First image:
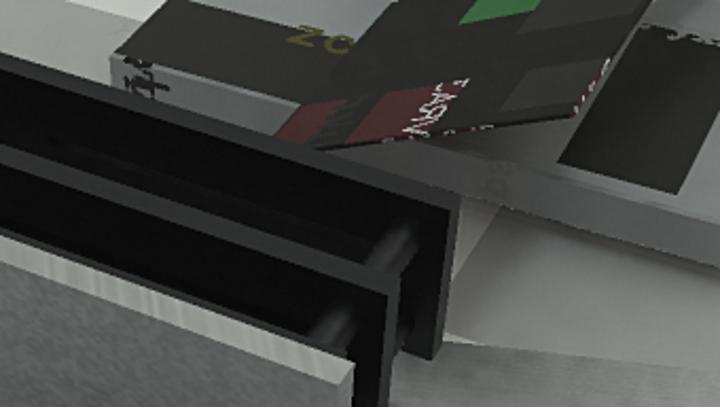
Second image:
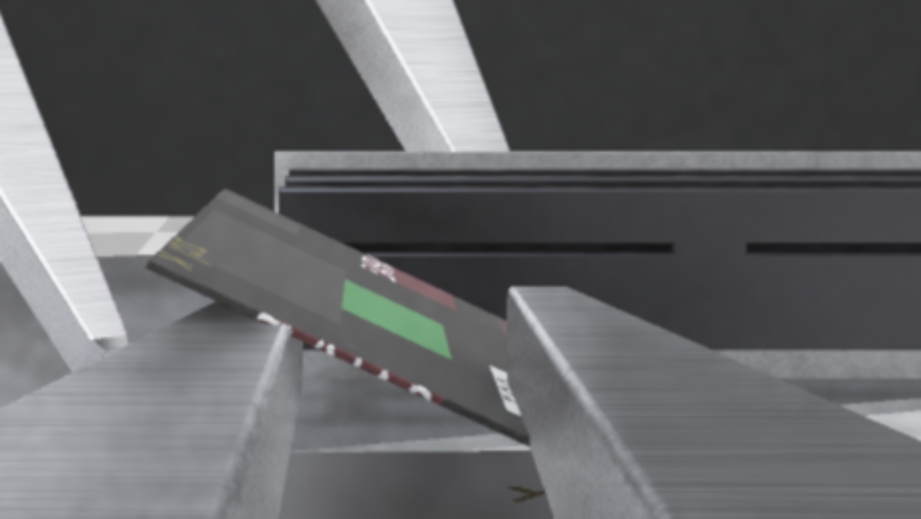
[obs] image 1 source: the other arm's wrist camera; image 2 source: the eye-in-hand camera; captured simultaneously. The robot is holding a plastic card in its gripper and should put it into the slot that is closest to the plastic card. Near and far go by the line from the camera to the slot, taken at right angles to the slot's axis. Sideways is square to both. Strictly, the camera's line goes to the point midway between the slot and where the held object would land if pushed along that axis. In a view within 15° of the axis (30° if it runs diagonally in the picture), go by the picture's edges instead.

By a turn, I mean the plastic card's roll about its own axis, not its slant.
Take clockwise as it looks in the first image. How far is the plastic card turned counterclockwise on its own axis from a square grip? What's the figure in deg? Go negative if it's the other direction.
25
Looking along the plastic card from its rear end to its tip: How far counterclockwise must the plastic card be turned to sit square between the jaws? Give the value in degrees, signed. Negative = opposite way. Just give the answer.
25
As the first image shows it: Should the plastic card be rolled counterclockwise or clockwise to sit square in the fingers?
Clockwise
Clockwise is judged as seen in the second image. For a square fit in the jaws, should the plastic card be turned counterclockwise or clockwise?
Counterclockwise
